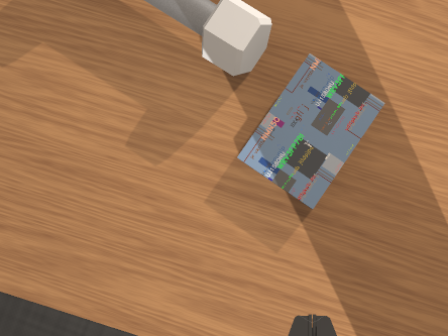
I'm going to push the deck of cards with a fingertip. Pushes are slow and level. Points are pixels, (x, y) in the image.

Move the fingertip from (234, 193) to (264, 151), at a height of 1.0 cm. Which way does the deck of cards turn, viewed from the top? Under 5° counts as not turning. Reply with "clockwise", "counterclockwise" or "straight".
clockwise

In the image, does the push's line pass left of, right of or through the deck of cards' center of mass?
Left of it

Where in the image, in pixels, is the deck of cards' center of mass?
(311, 132)

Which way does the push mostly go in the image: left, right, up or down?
up
